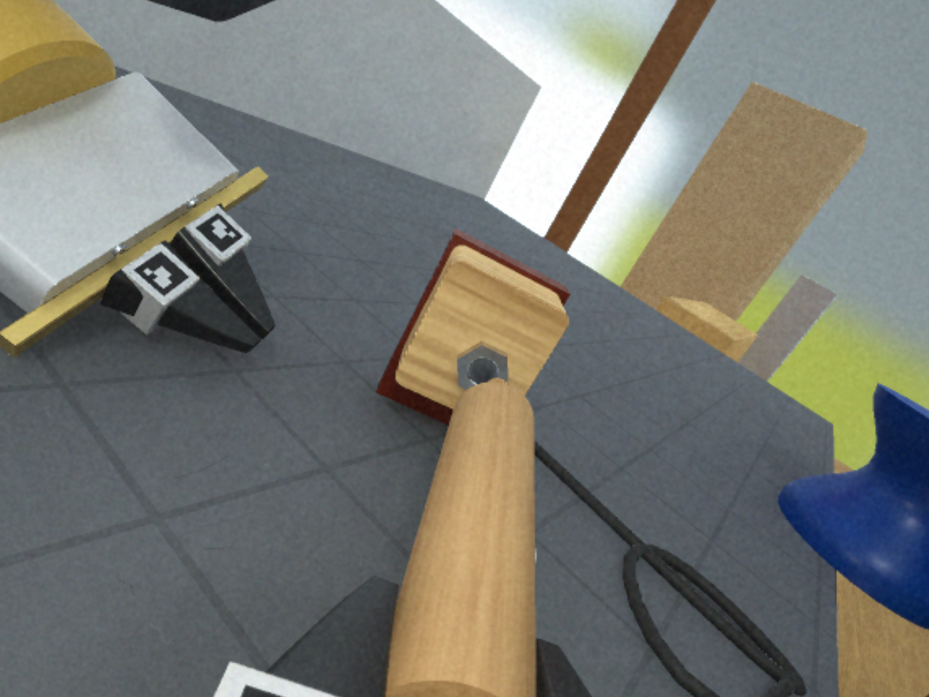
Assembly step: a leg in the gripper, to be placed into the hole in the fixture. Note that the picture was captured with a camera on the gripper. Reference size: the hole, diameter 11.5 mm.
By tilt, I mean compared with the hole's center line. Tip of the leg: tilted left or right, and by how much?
Right by 5.1°
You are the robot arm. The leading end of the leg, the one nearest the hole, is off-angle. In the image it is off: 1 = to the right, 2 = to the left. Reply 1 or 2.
1
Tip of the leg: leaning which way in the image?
Right
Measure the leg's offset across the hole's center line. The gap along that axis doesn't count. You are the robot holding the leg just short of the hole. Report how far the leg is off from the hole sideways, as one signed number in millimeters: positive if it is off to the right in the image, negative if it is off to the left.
+5.0 mm
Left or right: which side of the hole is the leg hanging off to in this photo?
right
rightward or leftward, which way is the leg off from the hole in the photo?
rightward
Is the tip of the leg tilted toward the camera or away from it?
away
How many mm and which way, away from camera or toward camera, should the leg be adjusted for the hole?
2.3 mm away from the camera.
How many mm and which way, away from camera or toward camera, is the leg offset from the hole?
2.3 mm toward the camera.
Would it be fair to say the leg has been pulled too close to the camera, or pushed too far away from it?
pulled
